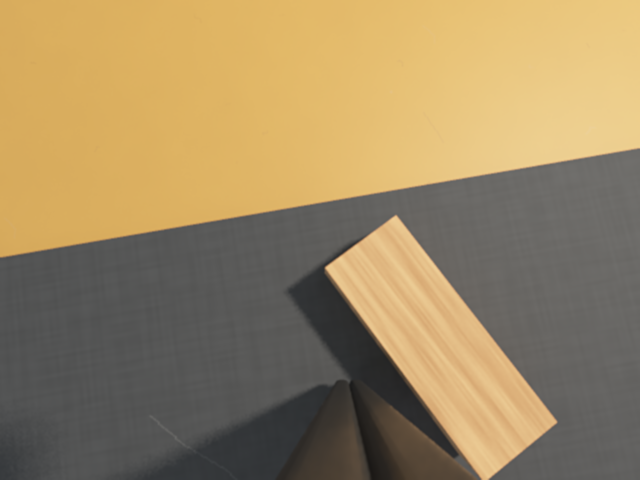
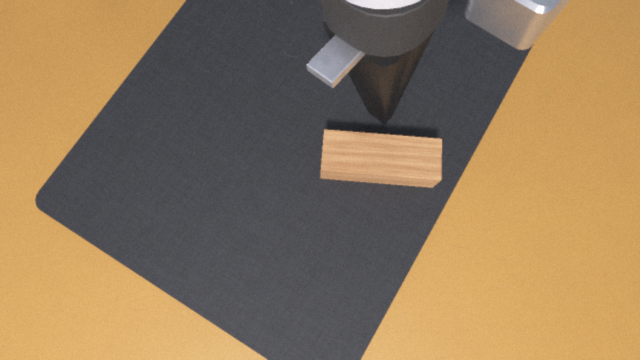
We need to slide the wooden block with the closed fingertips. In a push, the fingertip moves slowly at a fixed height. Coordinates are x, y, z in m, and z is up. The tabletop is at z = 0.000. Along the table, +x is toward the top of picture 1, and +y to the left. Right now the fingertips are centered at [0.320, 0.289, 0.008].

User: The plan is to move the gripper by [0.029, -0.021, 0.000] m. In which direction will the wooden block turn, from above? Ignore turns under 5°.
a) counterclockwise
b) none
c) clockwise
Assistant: c
